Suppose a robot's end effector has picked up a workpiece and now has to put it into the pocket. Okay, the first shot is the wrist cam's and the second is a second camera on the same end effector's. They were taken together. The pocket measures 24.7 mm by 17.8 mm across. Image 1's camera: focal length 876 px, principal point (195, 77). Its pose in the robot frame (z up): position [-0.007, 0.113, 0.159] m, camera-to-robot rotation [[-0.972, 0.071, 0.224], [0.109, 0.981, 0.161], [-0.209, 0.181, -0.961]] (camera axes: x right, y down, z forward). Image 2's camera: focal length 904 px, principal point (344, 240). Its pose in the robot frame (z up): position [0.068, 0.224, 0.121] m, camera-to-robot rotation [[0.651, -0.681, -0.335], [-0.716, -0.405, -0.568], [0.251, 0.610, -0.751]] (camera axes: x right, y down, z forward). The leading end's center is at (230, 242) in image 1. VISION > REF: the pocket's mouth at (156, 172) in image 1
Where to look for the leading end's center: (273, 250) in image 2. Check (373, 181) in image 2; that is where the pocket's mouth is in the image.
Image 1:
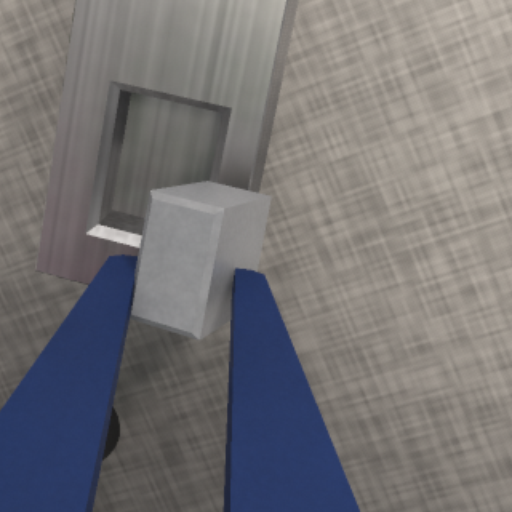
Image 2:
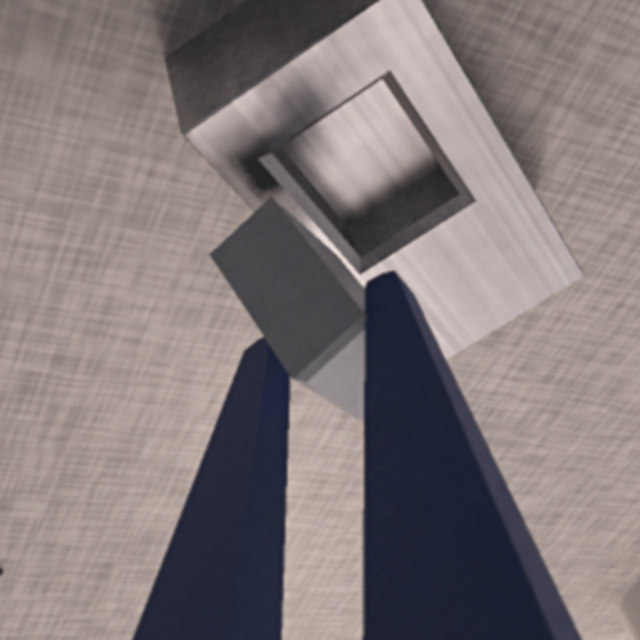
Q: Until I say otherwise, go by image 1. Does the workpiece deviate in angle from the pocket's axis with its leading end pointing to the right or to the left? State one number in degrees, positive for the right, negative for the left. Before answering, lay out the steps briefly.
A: Leading end at (230, 242)
20 mm back along its center line: (184, 260)
If it were straight, that would be at (205, 295)
The difference has a component of 22.4 px to the left
At about 7.18 px/mm, that's 22.4 / 7.18 = 3.1 mm
Its rear end leans asin(3.1 / 20) = 9° that way, so its leading end points to the right
Answer: 9

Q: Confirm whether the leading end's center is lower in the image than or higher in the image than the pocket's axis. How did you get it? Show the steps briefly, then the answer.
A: Leading end at (230, 242), pocket at (156, 172)
Gap along the axis ≈ 7.8 mm
Pushed straight in, it lands at (238, 225)
Its miss has a component of 47.1 px toward the bottom of the picture
Scale that way ≈ 5.71 px/mm
Offset = 47.1 / 5.71 = 8.2 mm
Answer: Lower

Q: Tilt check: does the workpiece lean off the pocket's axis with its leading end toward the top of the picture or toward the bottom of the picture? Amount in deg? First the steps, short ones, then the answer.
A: Leading end at (230, 242)
20 mm back along its center line: (184, 260)
If it were straight, that would be at (205, 295)
The difference has a component of 31.1 px toward the top of the picture
At about 6.88 px/mm, that's 31.1 / 6.88 = 4.5 mm
Its rear end leans asin(4.5 / 20) = 13° that way, so its leading end points toward the bottom of the picture
Answer: 13 degrees down

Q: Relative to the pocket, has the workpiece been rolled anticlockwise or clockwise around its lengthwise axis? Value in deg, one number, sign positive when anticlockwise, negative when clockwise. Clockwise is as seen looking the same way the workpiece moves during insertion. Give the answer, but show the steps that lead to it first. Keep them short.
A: Across its leading end, its midline runs from (221, 291) to (239, 193)
Matched to the pocket, that would run from (219, 290) to (242, 194)
So it's rolled about 3° anticlockwise
Answer: 3

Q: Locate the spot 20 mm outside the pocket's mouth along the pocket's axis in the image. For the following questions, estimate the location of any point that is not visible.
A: (121, 211)

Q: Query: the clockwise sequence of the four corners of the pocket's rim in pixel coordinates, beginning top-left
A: (117, 91), (220, 115), (194, 253), (95, 227)

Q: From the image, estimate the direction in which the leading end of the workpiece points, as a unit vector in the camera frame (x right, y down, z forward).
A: [0.35, 0.05, 0.93]

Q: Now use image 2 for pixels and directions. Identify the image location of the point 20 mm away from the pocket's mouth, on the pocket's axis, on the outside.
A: (417, 271)

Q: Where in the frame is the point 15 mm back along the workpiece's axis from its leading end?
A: (328, 324)

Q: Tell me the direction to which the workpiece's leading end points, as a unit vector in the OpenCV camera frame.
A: [-0.50, -0.60, 0.63]

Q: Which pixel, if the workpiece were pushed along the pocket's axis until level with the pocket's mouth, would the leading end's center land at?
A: (262, 216)
